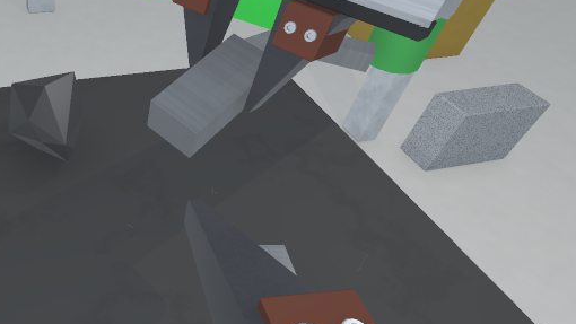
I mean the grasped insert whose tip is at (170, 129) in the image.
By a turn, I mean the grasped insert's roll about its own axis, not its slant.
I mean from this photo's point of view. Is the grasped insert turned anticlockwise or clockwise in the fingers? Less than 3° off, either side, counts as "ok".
Clockwise
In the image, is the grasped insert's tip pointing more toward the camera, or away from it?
Toward
